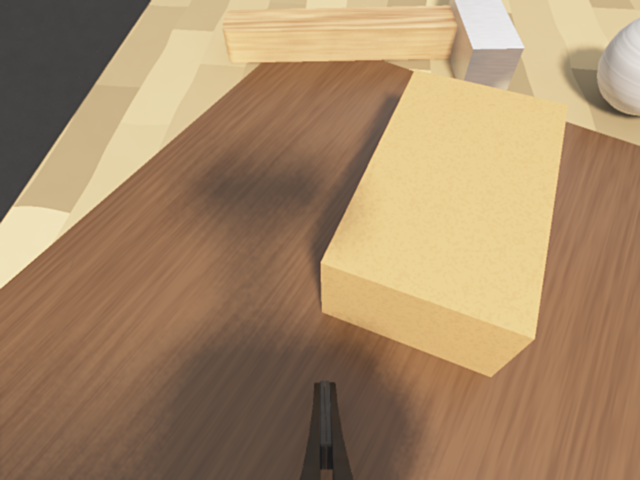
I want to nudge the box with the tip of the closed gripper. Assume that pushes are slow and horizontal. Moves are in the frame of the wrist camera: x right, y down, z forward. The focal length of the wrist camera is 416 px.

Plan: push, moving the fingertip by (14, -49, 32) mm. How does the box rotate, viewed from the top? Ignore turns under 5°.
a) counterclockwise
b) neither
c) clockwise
c
